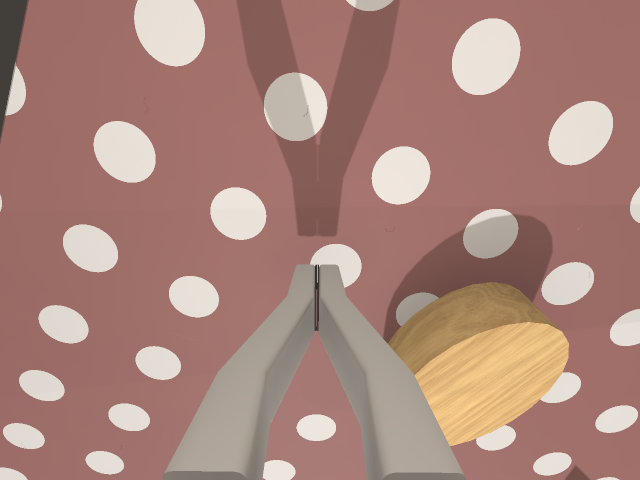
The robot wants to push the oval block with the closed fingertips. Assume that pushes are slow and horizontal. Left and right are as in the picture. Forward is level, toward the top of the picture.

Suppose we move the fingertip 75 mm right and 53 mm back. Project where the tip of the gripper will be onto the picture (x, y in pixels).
[454, 366]

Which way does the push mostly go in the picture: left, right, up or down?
right

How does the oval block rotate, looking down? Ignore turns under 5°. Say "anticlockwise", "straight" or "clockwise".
straight
